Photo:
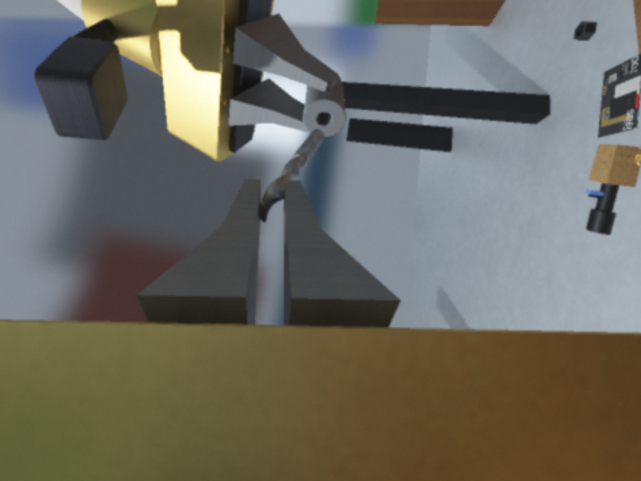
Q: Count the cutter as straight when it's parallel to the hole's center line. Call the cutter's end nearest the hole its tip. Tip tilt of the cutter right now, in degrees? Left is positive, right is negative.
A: -13°

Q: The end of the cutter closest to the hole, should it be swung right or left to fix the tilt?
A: It should be swung left.

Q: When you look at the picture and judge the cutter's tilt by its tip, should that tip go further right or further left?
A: The tip should go further left.

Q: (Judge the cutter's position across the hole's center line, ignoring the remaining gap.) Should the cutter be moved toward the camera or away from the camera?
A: toward the camera

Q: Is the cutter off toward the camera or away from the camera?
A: away from the camera

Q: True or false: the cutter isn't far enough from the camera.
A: False

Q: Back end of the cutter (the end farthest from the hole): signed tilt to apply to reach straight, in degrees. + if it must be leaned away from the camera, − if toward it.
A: 12°

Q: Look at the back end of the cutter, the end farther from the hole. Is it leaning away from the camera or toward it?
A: Toward it

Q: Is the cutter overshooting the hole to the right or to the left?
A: left

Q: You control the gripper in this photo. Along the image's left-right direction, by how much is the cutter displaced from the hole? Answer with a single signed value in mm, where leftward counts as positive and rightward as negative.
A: +3 mm
